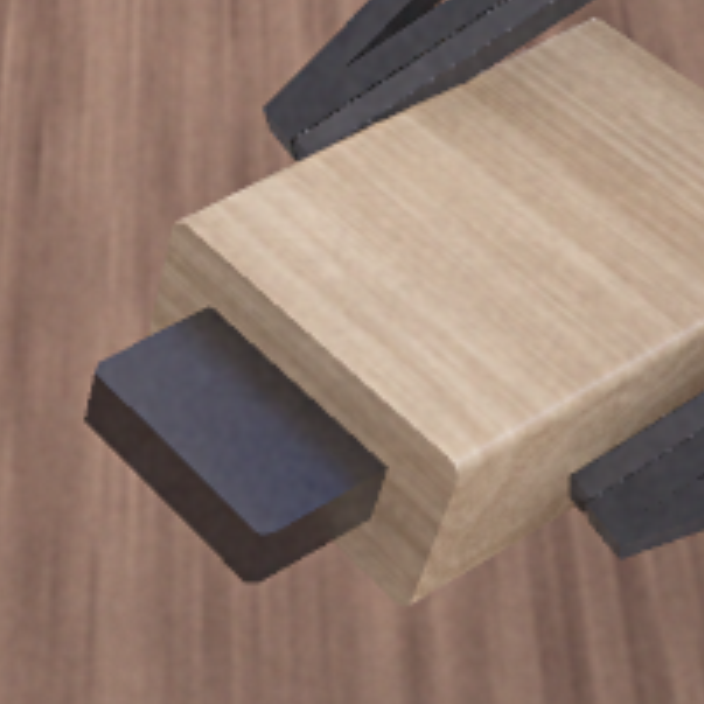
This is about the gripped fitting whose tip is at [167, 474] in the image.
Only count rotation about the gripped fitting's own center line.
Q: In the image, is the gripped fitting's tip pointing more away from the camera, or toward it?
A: Toward

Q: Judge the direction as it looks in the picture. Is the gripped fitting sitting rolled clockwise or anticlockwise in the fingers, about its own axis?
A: Anticlockwise
